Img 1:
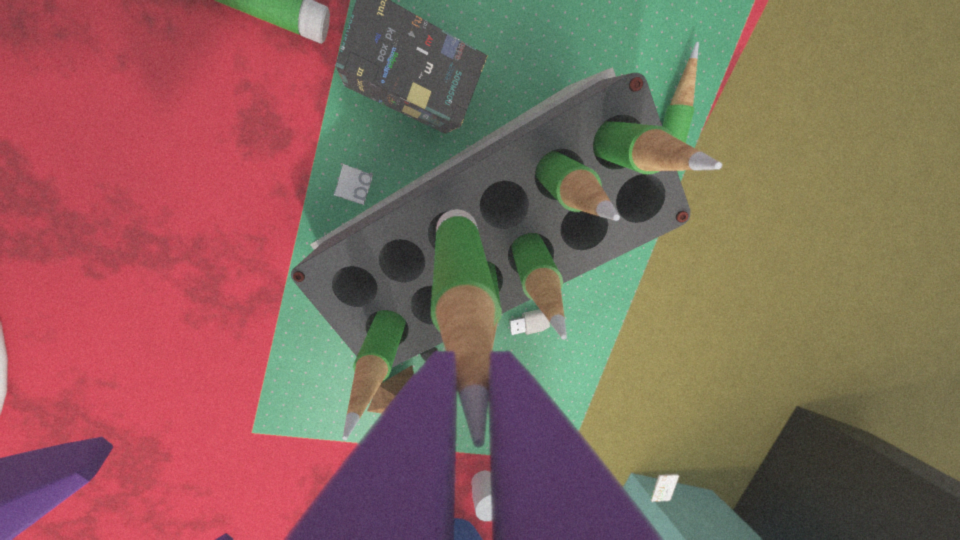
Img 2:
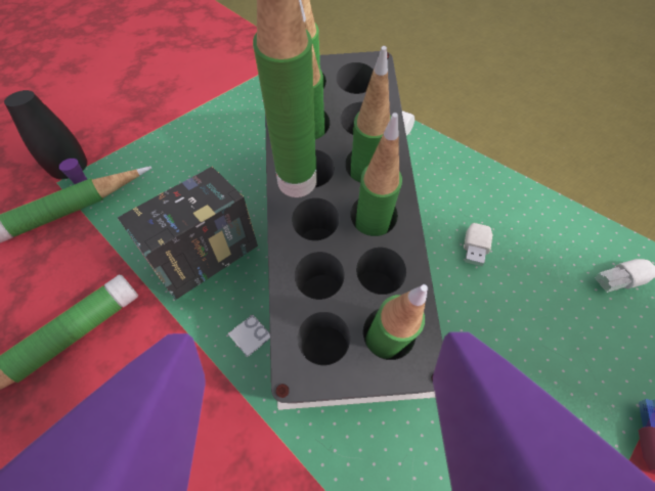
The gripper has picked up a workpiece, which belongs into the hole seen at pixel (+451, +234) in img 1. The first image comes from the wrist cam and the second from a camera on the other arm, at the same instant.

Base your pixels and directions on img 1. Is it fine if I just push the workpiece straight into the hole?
No. Swing the workpiece's back end 4° left, pivoting on its leading end. Move the workpiece 11.2 mm farther from the camera. Then push it straight in.

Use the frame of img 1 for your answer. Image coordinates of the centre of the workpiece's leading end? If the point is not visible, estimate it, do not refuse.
(456, 228)

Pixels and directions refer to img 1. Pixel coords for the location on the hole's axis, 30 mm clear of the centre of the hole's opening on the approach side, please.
(448, 253)

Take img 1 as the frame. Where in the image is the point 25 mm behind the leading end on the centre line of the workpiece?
(458, 246)

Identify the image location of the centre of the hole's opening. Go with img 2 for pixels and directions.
(315, 218)

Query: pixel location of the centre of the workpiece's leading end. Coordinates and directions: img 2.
(297, 182)

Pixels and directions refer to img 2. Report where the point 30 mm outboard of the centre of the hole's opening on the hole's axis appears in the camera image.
(312, 192)

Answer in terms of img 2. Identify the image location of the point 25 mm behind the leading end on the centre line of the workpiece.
(293, 149)

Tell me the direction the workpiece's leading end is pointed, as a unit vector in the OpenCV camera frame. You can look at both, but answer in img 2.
[-0.01, 0.42, 0.91]

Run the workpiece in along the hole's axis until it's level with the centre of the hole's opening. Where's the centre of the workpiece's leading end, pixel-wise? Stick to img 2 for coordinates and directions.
(301, 205)

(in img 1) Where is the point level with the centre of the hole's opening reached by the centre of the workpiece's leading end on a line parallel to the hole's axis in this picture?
(458, 214)
